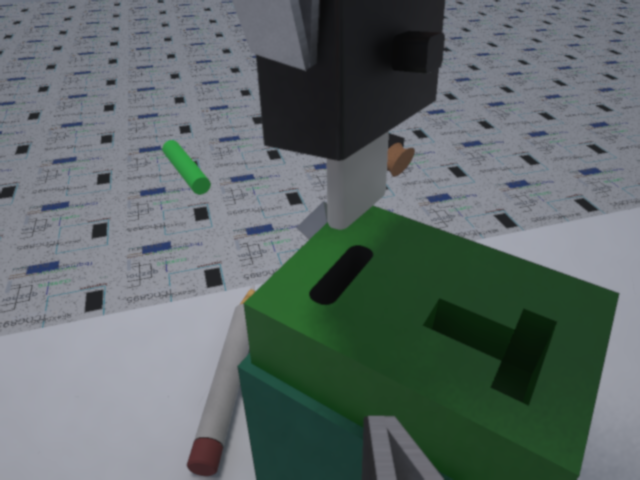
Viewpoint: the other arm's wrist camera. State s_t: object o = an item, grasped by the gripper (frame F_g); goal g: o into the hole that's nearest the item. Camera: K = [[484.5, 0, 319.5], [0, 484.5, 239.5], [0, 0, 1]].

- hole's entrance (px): [342, 273]
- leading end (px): [358, 208]
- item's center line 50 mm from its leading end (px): [361, 27]
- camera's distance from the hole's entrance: 16.5 cm
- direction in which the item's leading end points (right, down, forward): [0.03, 0.86, 0.51]
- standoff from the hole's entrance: 29 mm
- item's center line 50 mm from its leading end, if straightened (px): [370, 34]
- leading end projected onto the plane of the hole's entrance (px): [353, 277]
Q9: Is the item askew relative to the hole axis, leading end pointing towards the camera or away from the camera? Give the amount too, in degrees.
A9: towards, 8°
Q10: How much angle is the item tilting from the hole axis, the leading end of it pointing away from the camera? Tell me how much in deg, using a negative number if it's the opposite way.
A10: -8
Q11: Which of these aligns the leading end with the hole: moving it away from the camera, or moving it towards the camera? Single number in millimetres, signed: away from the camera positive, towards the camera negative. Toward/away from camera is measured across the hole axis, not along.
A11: 2
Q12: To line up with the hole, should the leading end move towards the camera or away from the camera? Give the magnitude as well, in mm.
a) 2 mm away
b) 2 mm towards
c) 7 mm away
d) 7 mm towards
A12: a
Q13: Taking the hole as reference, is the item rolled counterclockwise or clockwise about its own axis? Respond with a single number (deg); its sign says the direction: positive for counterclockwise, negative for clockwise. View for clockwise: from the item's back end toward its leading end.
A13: 0
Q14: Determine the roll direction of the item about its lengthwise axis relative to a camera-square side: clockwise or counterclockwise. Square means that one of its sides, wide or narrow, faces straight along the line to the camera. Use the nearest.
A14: clockwise
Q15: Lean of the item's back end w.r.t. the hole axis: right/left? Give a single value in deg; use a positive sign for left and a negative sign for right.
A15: 3
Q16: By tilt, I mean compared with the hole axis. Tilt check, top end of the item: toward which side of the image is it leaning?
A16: Left
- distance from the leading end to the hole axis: 4 mm
